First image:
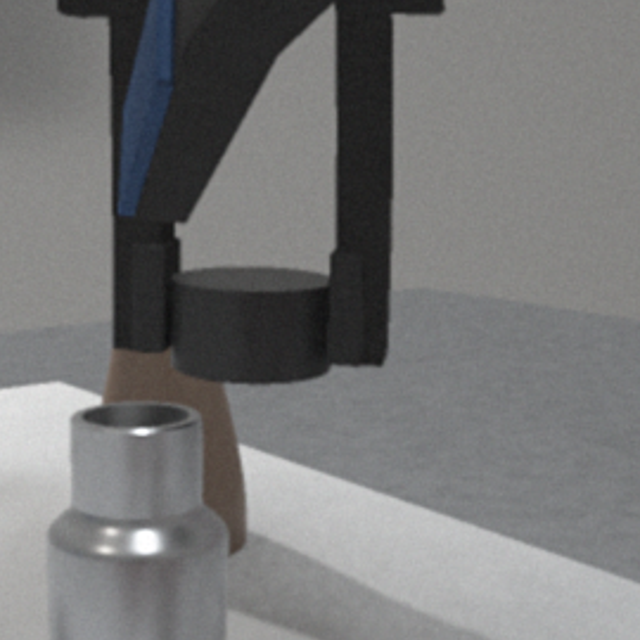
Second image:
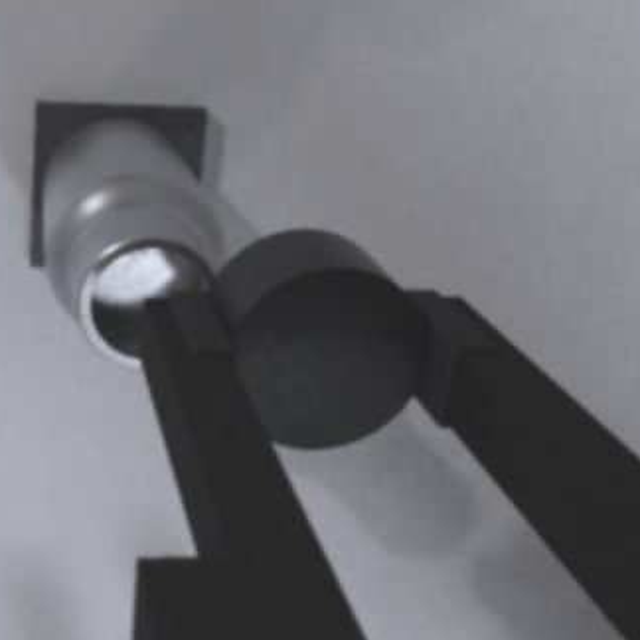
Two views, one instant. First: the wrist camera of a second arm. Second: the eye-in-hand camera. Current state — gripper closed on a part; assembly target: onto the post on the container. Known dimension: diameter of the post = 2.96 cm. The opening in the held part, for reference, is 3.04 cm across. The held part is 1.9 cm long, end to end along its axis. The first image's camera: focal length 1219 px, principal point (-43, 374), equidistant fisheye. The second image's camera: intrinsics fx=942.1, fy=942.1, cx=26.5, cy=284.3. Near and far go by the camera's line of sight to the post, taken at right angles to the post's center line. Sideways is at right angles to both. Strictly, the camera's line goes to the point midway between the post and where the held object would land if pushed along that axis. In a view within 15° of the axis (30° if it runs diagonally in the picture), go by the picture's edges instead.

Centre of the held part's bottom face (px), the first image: (251, 365)
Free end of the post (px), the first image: (135, 415)
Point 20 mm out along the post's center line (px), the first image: (133, 325)
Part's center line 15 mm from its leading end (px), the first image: (252, 297)
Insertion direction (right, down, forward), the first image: [0.05, 0.98, 0.18]
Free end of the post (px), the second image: (150, 305)
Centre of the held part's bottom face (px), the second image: (293, 315)
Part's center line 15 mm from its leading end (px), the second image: (318, 351)
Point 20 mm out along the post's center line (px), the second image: (162, 348)
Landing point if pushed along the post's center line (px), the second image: (278, 292)
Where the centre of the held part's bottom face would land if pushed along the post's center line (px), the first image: (251, 417)
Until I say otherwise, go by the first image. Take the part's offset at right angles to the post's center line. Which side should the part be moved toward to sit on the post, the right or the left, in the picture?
left
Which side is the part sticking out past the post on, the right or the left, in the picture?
right
